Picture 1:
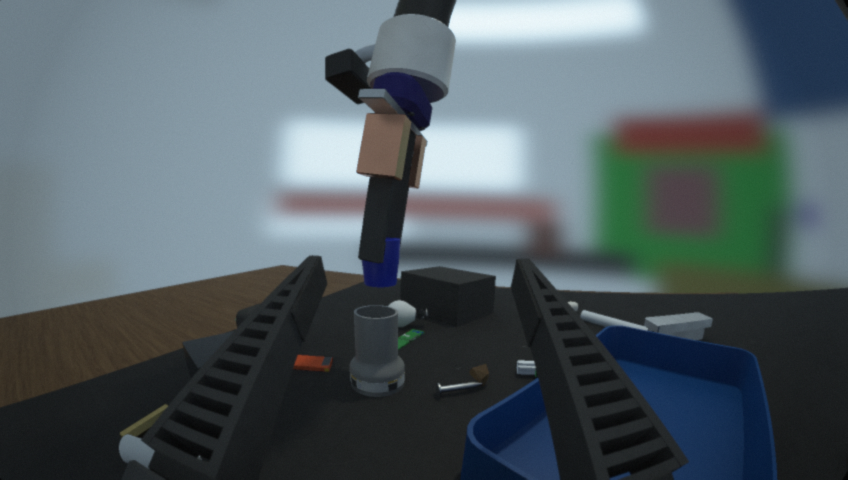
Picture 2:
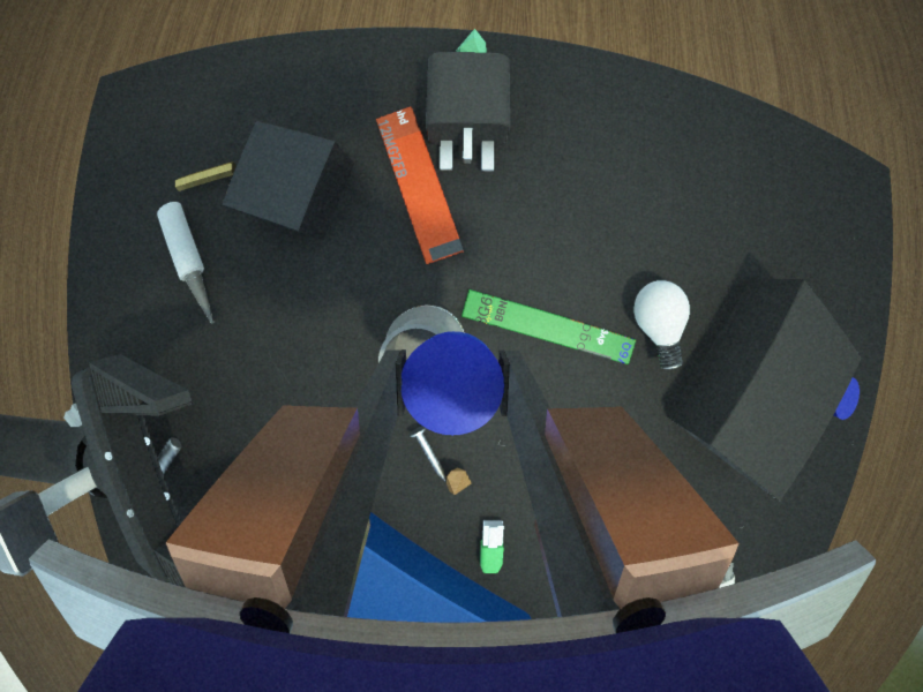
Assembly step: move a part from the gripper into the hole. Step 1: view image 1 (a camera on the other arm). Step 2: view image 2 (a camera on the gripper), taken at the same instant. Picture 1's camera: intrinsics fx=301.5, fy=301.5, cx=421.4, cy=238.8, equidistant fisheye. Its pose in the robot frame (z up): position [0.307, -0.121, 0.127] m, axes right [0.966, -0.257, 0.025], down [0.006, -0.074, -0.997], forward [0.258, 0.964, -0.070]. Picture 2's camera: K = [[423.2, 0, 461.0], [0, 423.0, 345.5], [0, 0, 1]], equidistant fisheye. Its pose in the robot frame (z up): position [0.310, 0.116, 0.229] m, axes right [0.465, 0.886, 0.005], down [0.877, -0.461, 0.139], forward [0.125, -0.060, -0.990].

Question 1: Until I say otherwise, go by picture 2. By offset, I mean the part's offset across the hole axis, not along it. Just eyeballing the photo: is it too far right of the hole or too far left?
It's too far right.
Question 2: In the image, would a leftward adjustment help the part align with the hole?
Yes
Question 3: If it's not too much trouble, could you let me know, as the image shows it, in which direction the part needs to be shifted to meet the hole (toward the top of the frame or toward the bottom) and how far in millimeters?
Toward the bottom of the frame, 2.4 mm
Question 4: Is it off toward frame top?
Yes
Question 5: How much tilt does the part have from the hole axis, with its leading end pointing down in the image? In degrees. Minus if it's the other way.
0
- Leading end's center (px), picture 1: x=380, y=283
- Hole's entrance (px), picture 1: x=376, y=311
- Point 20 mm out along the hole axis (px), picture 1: x=375, y=284
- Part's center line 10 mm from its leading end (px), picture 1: x=380, y=270
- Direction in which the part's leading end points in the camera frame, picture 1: [-0.02, 1.00, 0.09]
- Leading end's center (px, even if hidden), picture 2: x=455, y=365
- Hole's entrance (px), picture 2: x=416, y=363
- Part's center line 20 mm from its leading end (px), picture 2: x=453, y=376
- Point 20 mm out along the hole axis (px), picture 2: x=411, y=372
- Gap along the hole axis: 17.4 mm
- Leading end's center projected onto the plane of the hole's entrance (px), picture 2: x=455, y=357
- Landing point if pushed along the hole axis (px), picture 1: x=380, y=305
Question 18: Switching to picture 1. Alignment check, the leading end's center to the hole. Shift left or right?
Left
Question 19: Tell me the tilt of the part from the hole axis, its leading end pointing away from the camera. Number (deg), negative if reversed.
1
